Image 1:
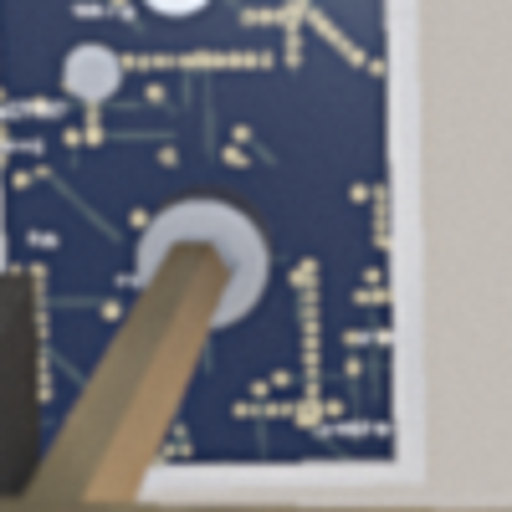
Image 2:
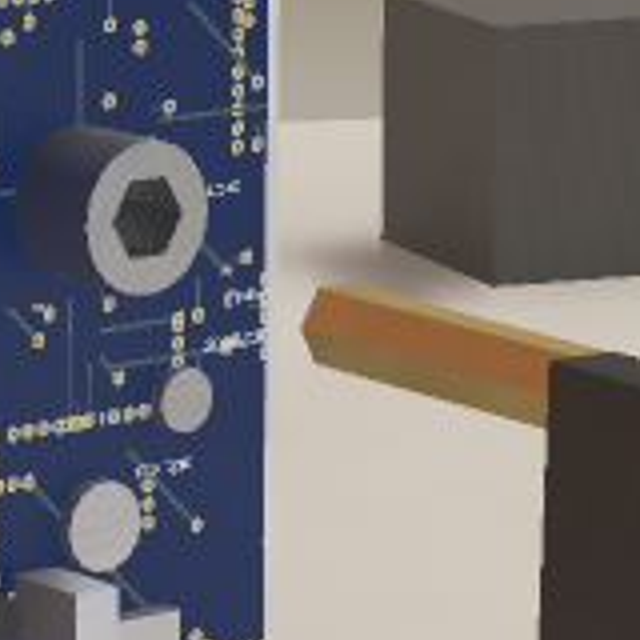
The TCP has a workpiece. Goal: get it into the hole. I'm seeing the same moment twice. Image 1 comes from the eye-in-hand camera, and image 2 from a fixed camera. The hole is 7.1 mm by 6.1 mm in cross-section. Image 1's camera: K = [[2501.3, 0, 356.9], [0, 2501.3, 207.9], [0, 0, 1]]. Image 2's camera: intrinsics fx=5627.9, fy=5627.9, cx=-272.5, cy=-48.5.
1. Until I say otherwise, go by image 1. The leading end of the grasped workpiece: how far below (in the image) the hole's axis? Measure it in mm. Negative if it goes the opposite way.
-4.3

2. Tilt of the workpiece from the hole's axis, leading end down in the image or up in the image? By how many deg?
1 degree down

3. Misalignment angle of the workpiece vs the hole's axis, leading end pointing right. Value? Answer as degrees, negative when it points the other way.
+1

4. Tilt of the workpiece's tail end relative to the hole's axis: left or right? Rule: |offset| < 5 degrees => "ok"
ok
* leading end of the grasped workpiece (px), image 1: (193, 273)
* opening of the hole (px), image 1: (201, 264)
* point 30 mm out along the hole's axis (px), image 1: (175, 346)
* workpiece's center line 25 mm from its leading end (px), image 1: (159, 340)
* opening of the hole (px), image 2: (147, 217)
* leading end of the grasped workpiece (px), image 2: (329, 322)
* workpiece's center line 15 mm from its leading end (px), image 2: (472, 361)
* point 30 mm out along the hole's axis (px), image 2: (411, 280)
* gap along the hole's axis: 22.3 mm
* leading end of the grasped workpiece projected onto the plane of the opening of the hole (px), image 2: (137, 274)
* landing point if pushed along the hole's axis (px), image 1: (211, 219)
